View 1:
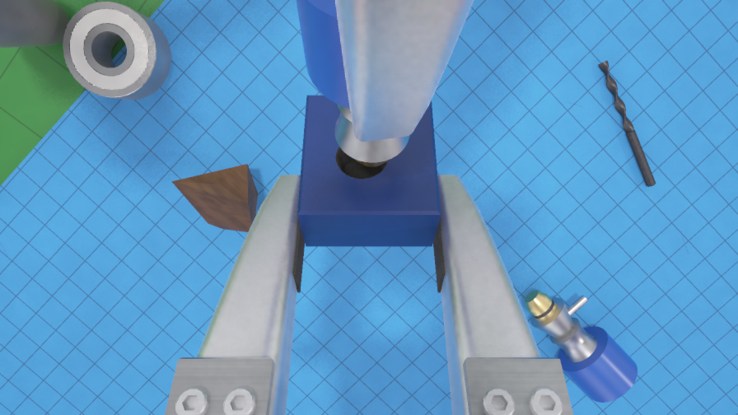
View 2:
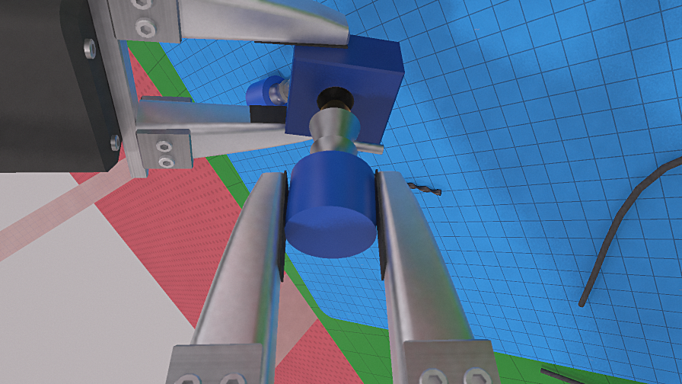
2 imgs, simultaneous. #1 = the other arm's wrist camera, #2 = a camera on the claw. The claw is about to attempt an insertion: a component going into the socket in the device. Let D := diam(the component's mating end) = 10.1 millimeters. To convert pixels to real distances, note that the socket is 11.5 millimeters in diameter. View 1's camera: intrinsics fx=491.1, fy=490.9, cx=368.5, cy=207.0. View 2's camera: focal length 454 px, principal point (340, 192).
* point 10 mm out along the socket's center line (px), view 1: (361, 130)
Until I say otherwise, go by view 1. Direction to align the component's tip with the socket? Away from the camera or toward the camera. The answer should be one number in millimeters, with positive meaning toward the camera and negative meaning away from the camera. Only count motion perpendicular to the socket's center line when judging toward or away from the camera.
+0.4
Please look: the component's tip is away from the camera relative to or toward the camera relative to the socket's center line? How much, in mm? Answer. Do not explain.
away, 0.4 mm
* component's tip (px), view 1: (371, 154)
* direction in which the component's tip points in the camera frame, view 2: [0.02, -0.77, 0.64]
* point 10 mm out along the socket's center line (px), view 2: (335, 122)
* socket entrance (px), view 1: (361, 156)
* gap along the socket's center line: 0.3 mm
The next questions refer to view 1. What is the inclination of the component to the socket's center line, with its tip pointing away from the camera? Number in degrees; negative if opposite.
+2
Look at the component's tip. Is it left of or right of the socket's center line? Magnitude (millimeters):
right, 2.3 mm
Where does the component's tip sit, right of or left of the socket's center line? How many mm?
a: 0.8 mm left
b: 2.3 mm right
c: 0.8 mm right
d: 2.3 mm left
b
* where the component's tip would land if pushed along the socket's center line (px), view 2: (335, 107)
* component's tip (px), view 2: (335, 108)
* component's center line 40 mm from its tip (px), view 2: (331, 204)
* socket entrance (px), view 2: (335, 101)
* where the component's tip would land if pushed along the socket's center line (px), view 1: (371, 155)
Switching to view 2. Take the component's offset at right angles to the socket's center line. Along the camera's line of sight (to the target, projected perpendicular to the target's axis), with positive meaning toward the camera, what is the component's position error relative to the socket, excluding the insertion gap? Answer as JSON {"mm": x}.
{"mm": -2.3}
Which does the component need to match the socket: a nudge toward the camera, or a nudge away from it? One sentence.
It needs a nudge toward the camera.
